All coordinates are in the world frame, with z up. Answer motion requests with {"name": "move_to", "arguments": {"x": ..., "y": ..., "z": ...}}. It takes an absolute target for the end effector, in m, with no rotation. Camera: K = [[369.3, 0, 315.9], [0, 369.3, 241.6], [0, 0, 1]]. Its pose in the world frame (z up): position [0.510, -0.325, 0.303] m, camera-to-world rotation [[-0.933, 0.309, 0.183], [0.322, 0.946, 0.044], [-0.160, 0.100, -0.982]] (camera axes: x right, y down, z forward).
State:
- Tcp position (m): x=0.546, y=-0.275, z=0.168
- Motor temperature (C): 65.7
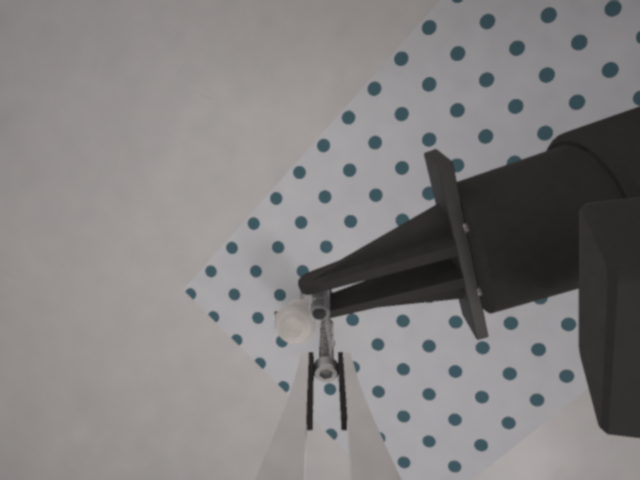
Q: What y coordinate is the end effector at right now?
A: -0.275 m

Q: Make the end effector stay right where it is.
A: {"name": "move_to", "arguments": {"x": 0.546, "y": -0.275, "z": 0.168}}
